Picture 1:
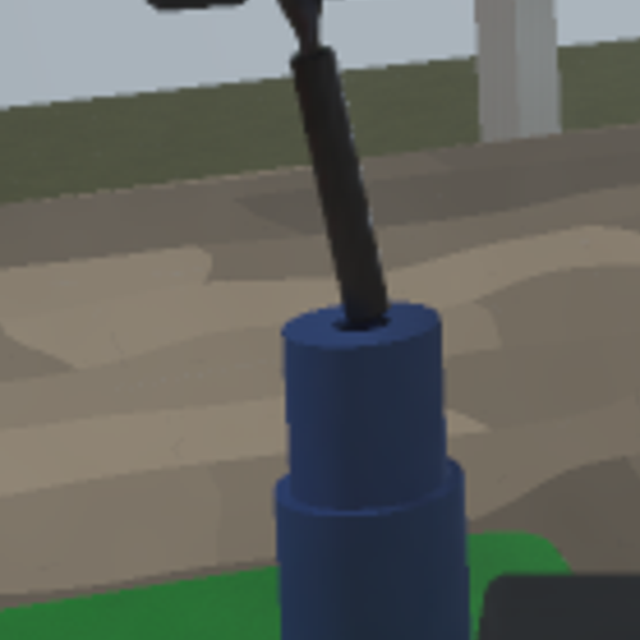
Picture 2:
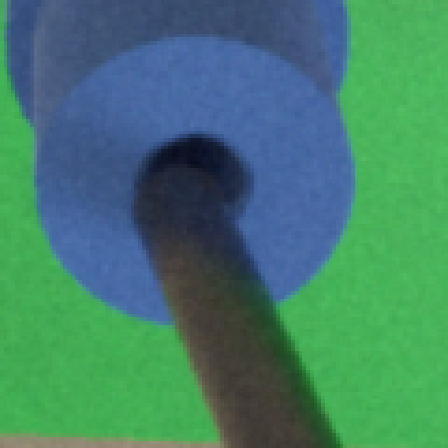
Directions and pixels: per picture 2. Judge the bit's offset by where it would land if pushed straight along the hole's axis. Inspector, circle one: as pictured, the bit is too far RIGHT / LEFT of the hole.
Left
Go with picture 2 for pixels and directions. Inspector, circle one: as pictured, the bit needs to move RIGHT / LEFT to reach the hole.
Right
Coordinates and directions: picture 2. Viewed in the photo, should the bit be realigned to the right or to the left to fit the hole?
Right
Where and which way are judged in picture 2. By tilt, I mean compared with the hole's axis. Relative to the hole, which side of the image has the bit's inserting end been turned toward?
Left
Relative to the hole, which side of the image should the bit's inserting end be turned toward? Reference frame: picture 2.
Right
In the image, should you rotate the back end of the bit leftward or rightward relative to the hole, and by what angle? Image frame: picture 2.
Leftward, 9°
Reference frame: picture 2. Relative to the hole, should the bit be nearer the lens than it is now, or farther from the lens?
Nearer
